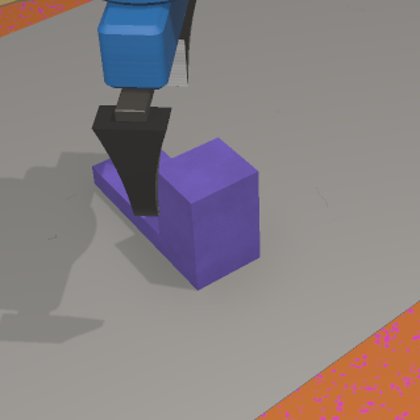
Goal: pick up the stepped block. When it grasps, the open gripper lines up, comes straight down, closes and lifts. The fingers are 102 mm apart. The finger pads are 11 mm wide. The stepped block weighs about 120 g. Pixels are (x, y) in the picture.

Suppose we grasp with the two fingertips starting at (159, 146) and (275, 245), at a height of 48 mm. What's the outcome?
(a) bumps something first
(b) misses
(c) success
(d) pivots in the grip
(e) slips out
c
